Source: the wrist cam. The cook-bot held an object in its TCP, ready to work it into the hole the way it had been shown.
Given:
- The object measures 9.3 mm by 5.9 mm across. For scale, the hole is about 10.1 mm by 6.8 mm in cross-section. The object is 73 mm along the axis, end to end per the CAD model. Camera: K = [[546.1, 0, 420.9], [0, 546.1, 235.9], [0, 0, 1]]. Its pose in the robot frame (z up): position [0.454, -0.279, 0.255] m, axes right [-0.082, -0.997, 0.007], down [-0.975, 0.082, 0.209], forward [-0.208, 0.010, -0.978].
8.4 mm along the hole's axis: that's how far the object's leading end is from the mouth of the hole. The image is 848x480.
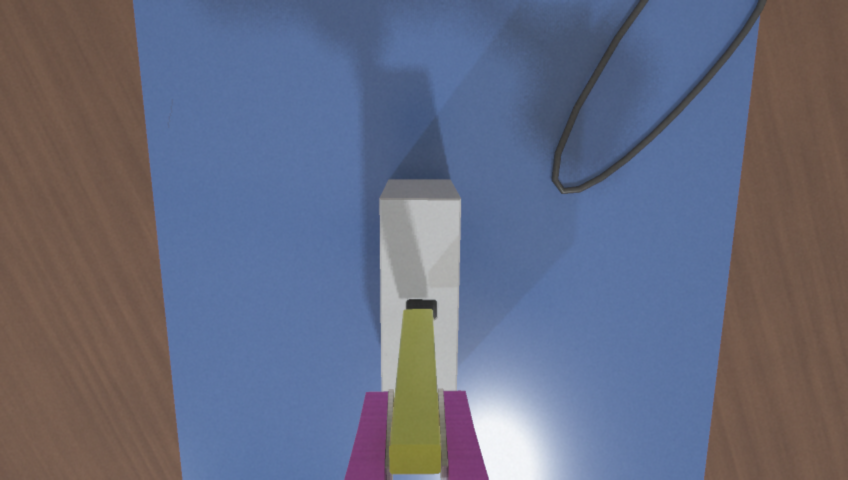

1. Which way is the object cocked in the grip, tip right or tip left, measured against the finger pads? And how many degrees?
right, 1°
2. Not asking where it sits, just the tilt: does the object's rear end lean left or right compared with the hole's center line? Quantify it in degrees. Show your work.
Tip at (417, 318)
50 mm back along its center line: (416, 396)
If it were straight, that would be at (418, 398)
The difference has a component of 1.8 px left
At about 4.52 px/mm, that's 1.8 / 4.52 = 0.4 mm
Its rear end leans asin(0.4 / 50) = 0° that way
Answer: 0°
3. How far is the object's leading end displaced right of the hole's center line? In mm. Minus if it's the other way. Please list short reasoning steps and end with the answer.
Tip at (417, 318), hole at (421, 309)
Gap along the axis ≈ 8.4 mm
Pushed straight in, it lands at (417, 309)
Its miss has a component of 3.7 px left
Scale that way ≈ 3.07 px/mm
Offset = 3.7 / 3.07 = 1.2 mm
Answer: -1.2
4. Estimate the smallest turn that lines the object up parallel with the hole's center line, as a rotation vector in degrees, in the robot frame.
[0, -1, 0]
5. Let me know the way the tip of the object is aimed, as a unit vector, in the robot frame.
[-0.01, -0.01, -1.00]
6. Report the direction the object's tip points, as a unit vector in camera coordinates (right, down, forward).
[0.00, -0.20, 0.98]
